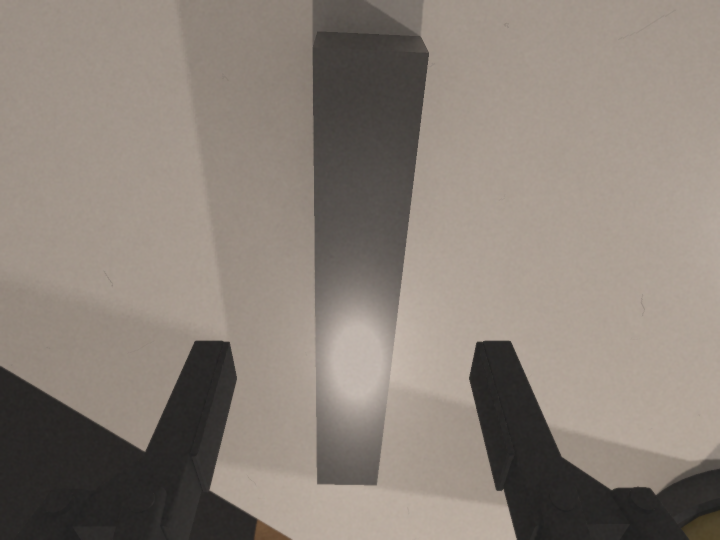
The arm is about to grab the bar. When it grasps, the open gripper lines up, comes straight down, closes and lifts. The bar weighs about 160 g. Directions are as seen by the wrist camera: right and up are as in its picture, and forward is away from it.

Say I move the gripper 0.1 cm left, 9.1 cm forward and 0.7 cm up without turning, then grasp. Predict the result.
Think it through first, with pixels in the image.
Open fingertips: [282, 308] and [424, 308]
Their height above the table: 0.6 cm
Way in: clear.
The fingers overlap it by 1.7 cm from their tips.
Width at the pads: 3.3 cm
Once gripped, the pads press on it head-on.
Weight: about 160 g
Center of mass: [355, 319], 0.2 cm horizontally from the middle of where it's gripped
The pads can hold that.
Answer: It's held firmly, and lifts cleanly.

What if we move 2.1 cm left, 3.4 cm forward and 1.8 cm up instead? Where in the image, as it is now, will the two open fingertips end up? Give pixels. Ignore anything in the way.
[196, 287] and [386, 288]

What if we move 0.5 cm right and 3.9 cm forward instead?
[278, 339] and [462, 339]
